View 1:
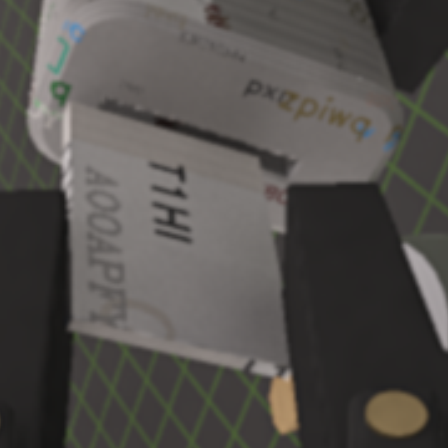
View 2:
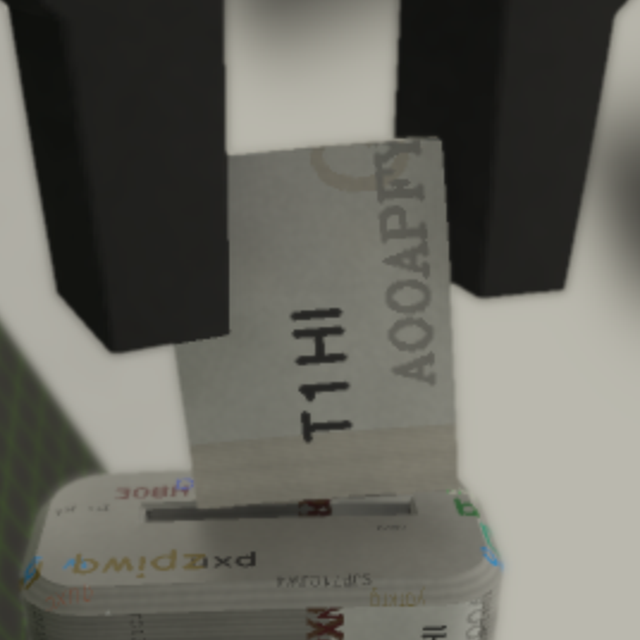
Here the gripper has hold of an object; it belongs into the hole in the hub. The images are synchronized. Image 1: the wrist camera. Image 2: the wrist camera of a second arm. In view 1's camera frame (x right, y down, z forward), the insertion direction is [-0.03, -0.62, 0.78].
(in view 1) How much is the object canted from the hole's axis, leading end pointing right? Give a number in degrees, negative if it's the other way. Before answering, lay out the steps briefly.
Leading end at (162, 135)
30 mm back along its center line: (182, 334)
If it were straight, that would be at (169, 312)
The difference has a component of 11.6 px right
At about 10.29 px/mm, that's 11.6 / 10.29 = 1.1 mm
Its rear end leans asin(1.1 / 30) = 2° that way, so its leading end points left
=> -2
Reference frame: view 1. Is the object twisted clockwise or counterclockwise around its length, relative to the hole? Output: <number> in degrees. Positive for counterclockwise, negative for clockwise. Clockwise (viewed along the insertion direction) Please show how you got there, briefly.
Across its leading end, its midline runs from (66, 106) to (254, 162)
Matched to the hole, that would run from (65, 109) to (255, 160)
So it's rolled about 2° clockwise
=> -2
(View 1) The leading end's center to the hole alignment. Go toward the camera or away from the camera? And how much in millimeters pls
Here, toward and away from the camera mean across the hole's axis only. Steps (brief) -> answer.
View 1: leading end at (162, 135), hole at (199, 141)
View 2: leading end at (328, 494), hole at (277, 507)
Let g be the gap along the axis, d the offset away from view 1's camera, and s the offset to the right in view 1
s ≈ -4.2 mm
In view 1 it looks -1.0 mm out along the axis: 0.57 g + 0.82 d + 0.02 s = -1.0
In view 2 it looks 1.1 mm out along the axis: 0.87 g + 0.44 d - 0.22 s = 1.1
Solving: g = 1.2 mm, d = -1.9 mm
=> away, 1.9 mm
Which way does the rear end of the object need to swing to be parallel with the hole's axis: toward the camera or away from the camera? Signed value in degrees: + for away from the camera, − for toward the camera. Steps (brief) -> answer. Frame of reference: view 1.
If it were straight, the object would be seen about 34° from end-on
It's seen about 41° from end-on
Its rear end leans 41 - 34 = 7° away from the camera, so its leading end points toward the camera
=> -7
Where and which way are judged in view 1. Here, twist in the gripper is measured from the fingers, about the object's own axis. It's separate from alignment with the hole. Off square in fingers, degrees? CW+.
+26°
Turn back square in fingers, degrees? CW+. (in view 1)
-26°
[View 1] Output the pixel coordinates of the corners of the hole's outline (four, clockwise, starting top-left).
(105, 100), (298, 162), (288, 180), (96, 119)
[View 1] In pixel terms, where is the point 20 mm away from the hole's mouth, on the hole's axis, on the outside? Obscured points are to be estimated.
(208, 250)
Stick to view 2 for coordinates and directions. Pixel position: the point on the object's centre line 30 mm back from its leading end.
(295, 170)
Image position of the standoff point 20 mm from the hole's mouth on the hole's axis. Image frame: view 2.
(272, 303)
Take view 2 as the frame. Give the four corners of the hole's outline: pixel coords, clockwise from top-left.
(145, 505), (408, 497), (412, 512), (143, 520)
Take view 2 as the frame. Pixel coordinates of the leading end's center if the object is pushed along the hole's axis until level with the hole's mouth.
(328, 506)
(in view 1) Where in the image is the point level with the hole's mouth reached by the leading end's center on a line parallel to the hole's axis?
(162, 129)
